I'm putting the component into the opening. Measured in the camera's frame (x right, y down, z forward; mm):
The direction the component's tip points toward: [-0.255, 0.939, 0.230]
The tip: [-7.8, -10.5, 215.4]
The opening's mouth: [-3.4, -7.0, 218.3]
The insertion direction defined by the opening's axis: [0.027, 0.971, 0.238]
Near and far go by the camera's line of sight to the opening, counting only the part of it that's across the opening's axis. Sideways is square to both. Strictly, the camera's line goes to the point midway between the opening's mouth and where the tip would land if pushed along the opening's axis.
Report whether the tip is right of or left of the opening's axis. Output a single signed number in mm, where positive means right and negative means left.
-4

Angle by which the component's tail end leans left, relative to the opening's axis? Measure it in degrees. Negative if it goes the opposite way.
-16

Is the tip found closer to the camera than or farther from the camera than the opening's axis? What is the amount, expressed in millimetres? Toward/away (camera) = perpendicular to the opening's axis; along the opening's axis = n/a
2 mm closer
